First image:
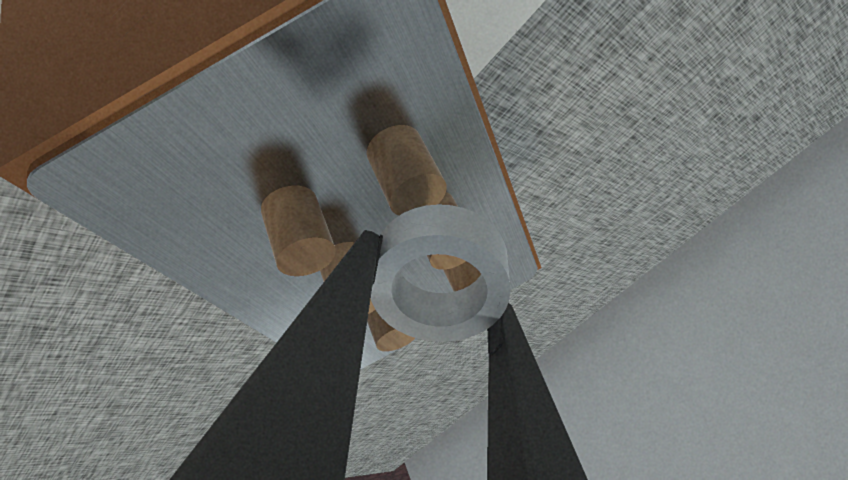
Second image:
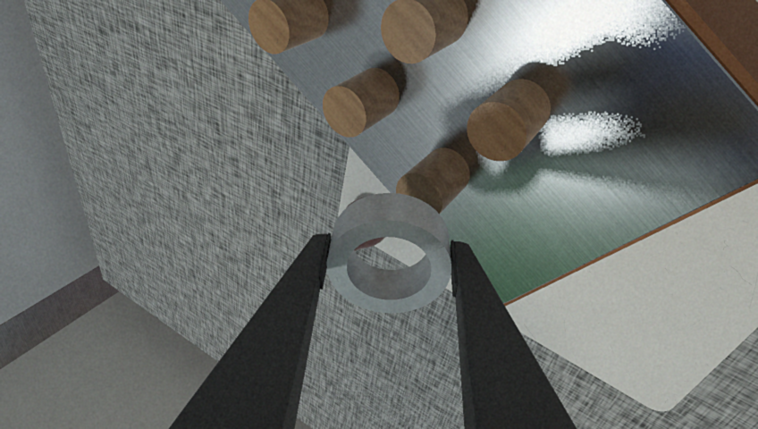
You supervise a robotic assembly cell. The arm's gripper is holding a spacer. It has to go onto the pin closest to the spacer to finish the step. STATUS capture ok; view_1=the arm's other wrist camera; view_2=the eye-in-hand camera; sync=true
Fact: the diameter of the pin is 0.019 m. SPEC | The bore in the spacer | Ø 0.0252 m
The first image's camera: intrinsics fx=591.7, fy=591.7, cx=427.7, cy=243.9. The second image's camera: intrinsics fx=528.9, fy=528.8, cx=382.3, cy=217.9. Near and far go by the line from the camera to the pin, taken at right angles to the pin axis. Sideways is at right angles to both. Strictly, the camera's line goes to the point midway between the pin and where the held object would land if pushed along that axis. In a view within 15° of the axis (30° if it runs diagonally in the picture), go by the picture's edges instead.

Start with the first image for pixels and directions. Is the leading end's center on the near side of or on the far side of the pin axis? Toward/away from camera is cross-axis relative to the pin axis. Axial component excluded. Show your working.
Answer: The first image: leading end at (440, 259), pin at (418, 196)
The second image: leading end at (390, 240), pin at (418, 197)
Let g be the gap along the axis, d the offset away from the first image's camera, and s the offset to the right in the first image
s ≈ -2.4 mm
In the first image it looks 18.6 mm out along the axis: 0.79 g + 0.61 d = 18.6
In the second image it looks 3.9 mm across the axis (down is positive): -0.99 d - 0.1 s = 3.9
Solving: g = 26.4 mm, d = -3.7 mm
=> Near side
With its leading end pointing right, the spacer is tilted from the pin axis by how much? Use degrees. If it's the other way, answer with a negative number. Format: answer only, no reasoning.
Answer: 17
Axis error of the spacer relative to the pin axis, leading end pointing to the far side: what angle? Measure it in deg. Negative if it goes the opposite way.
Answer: 24
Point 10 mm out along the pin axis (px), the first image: (430, 219)
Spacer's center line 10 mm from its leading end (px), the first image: (439, 282)
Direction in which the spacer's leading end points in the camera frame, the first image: [0.05, -0.60, 0.80]
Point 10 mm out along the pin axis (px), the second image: (404, 210)
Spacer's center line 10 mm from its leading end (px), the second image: (389, 261)
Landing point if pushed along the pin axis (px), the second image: (429, 202)
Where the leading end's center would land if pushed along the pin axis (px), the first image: (408, 192)
